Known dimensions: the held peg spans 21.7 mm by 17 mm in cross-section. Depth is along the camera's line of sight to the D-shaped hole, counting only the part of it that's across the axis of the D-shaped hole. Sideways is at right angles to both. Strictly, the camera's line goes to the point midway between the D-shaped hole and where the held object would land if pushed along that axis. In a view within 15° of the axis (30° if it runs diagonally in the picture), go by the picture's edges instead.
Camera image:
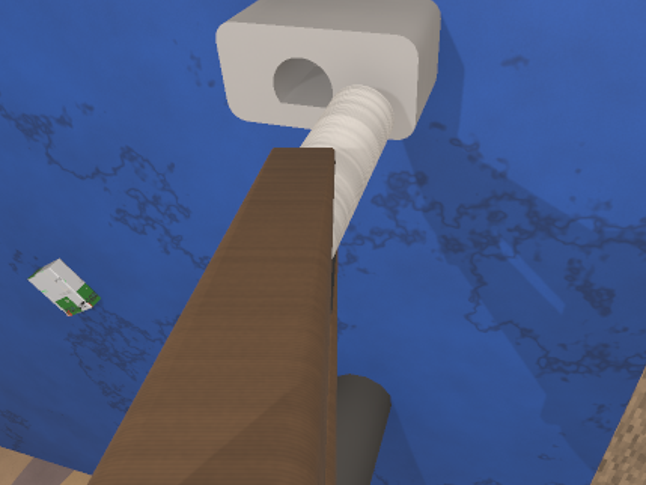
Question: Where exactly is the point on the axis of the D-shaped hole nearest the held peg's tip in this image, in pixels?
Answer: (293, 99)
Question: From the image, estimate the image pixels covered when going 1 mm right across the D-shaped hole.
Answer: 3.0
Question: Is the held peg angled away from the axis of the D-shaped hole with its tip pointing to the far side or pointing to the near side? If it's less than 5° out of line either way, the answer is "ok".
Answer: ok
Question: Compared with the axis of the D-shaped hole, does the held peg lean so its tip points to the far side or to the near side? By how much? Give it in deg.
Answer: 3° to the near side
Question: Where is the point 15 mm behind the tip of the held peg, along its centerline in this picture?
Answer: (348, 140)
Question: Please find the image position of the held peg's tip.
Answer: (361, 115)
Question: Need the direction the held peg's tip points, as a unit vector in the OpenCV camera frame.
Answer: [0.28, -0.63, 0.72]
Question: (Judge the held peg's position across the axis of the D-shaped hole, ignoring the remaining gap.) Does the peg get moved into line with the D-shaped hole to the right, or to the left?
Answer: left
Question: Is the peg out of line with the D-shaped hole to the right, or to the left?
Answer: right
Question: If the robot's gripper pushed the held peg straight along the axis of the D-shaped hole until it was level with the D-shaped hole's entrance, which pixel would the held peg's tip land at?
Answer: (369, 104)
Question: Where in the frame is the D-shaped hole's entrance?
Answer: (302, 88)
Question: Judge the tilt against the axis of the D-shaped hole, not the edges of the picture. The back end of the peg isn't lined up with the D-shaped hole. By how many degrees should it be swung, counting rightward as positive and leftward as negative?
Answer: -2°
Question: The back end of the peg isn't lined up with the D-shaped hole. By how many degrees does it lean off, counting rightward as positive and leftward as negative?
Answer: +2°
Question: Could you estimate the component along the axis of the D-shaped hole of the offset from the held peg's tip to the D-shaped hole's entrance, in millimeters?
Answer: 8.7
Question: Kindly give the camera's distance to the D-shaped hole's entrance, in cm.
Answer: 18.9 cm
